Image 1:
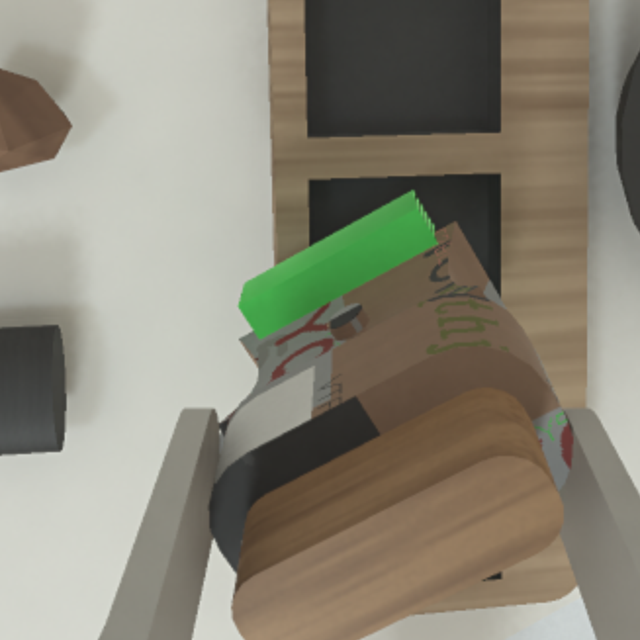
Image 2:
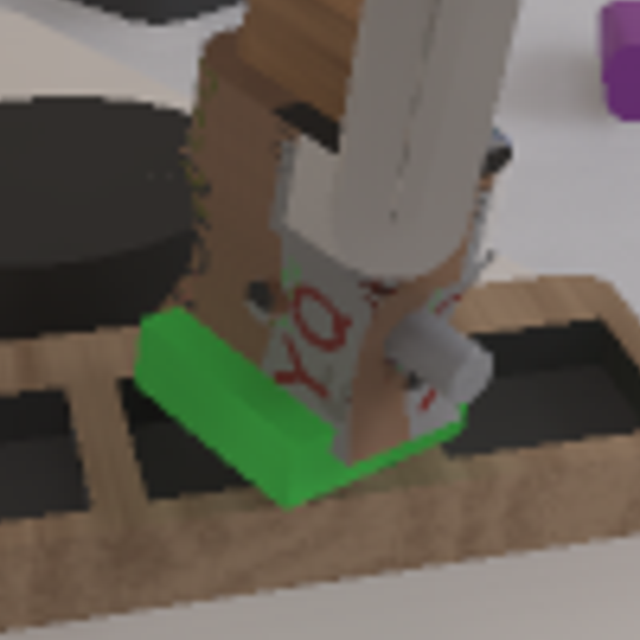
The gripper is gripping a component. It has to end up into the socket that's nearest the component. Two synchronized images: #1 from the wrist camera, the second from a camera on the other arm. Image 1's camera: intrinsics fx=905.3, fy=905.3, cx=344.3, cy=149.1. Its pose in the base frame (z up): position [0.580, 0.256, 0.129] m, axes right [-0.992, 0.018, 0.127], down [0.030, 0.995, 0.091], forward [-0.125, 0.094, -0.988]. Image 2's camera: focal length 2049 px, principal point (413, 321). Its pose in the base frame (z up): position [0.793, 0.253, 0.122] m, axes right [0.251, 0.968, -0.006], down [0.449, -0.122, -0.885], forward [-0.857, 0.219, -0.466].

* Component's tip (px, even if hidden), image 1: (375, 311)
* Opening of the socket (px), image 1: (407, 272)
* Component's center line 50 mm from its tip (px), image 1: (389, 495)
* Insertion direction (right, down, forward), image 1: [-0.13, -0.09, 0.99]
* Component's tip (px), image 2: (297, 413)
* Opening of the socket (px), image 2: (250, 421)
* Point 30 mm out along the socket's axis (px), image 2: (241, 225)
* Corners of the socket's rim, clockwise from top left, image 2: (114, 379), (342, 350), (397, 466), (147, 502)
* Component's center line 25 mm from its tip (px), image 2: (325, 257)
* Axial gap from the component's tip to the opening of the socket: 4.0 mm
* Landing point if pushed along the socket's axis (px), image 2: (298, 439)
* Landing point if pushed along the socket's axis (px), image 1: (371, 304)
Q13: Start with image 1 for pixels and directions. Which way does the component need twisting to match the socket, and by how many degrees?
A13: Clockwise, 30°
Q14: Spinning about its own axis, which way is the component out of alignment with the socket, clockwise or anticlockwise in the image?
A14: It's out anticlockwise.
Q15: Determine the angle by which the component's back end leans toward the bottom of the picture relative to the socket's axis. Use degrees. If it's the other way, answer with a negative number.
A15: 9
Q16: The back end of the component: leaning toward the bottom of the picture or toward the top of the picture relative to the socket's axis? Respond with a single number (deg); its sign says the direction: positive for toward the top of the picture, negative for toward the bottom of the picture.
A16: -9
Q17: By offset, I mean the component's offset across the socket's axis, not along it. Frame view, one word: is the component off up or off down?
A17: down
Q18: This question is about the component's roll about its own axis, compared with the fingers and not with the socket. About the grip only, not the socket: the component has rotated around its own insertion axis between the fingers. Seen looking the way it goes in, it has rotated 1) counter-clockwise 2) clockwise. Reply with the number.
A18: 1
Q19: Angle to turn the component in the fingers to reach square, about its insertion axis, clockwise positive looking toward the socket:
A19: +30°
